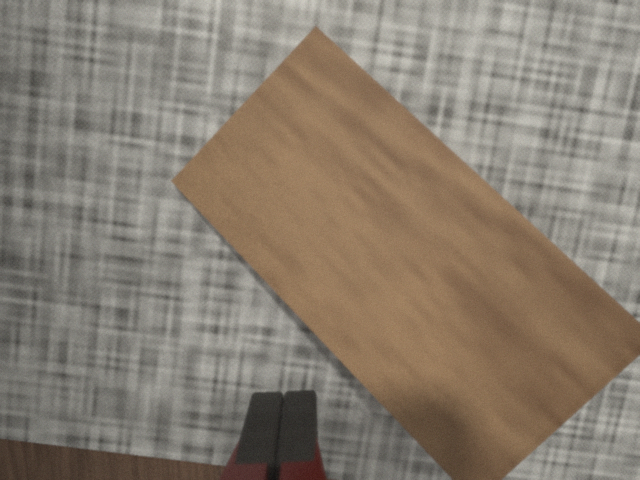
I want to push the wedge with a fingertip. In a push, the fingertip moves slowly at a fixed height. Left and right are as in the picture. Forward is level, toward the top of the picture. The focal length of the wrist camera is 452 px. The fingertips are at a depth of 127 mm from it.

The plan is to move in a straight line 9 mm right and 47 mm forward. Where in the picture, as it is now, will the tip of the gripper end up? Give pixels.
(315, 258)

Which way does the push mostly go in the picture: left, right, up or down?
up

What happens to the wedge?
It slides, and turns clockwise by about 30° (seen from above).

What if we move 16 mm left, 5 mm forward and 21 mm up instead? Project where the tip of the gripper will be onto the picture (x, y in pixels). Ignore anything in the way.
(210, 452)

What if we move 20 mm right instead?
(355, 421)
